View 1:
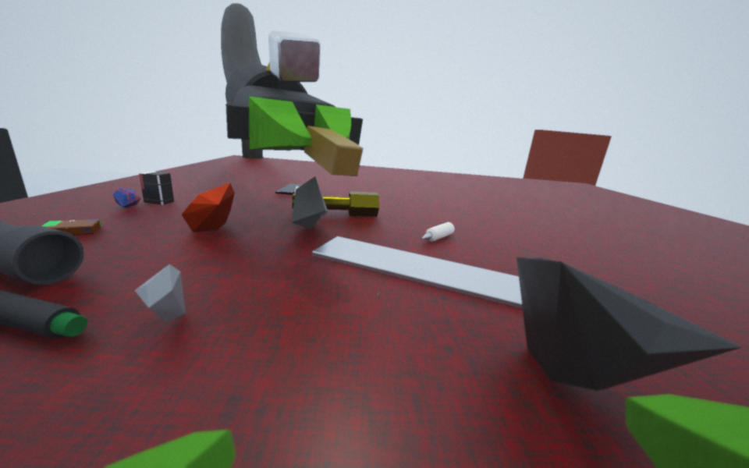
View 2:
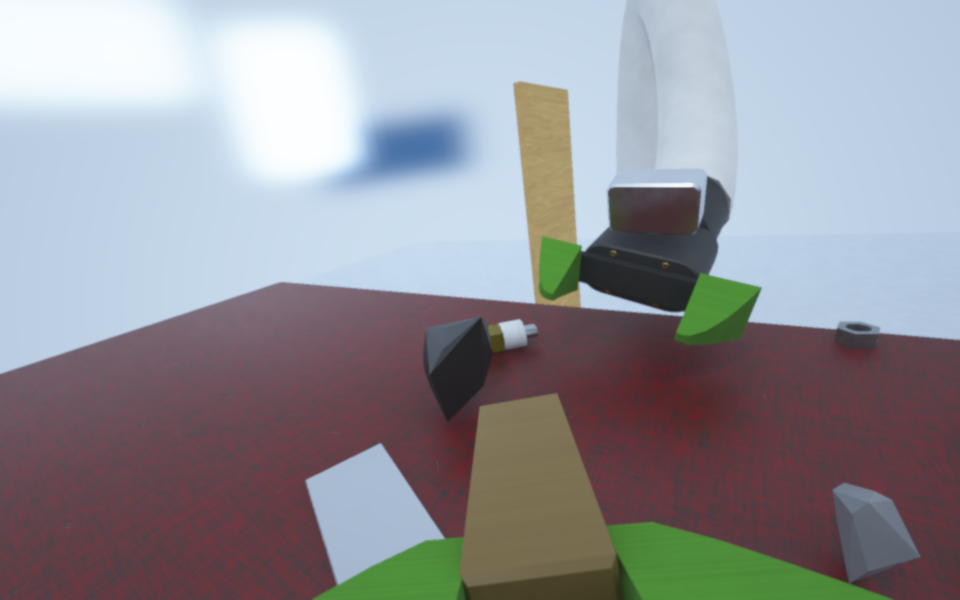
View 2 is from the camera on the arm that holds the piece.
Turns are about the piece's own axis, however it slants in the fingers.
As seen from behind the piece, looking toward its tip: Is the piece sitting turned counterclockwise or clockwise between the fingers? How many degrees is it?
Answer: counterclockwise, 4 degrees
